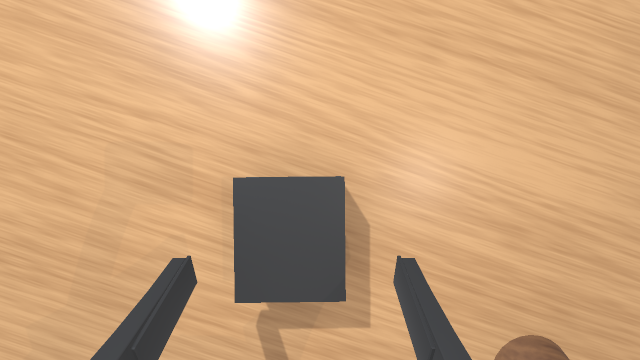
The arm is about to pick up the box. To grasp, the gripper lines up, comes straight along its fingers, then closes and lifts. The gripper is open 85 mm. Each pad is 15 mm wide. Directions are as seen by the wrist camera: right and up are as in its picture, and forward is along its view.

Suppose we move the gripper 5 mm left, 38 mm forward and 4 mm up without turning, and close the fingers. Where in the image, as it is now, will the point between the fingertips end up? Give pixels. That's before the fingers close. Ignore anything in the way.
(291, 240)

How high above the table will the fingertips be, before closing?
13 mm

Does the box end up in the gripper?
Yes

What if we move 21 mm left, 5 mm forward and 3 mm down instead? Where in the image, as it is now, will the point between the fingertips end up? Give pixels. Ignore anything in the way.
(248, 272)

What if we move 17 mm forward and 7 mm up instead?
(298, 242)
